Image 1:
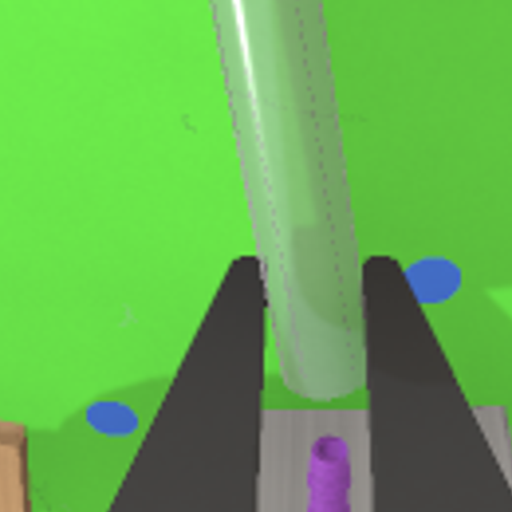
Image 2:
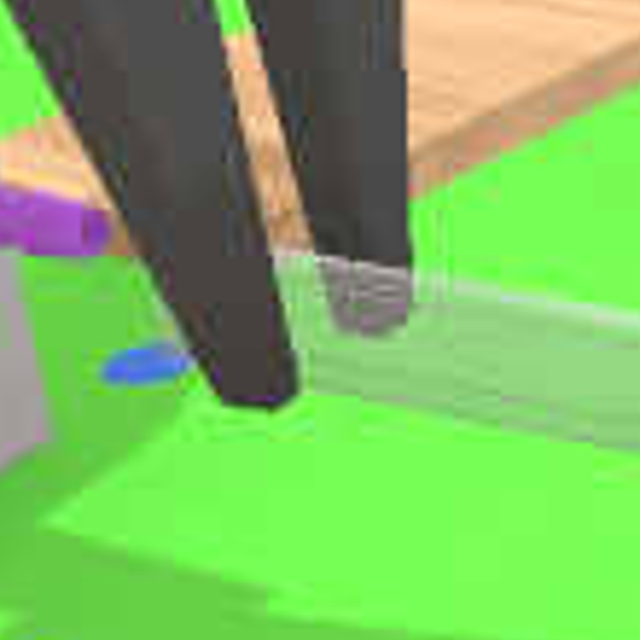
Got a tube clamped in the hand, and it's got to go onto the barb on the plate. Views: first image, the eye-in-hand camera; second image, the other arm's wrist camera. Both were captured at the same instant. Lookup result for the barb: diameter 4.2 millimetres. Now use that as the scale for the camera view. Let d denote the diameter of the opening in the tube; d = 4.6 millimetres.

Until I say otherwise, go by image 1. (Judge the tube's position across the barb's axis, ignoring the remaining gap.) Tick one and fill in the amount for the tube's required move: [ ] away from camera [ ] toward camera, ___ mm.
Toward camera, 3.5 mm
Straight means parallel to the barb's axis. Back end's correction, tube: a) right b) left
a
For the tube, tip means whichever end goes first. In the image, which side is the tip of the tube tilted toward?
Right
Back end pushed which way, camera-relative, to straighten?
Toward the camera.
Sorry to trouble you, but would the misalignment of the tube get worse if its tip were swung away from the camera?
No
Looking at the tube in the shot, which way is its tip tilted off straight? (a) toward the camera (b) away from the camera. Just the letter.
a
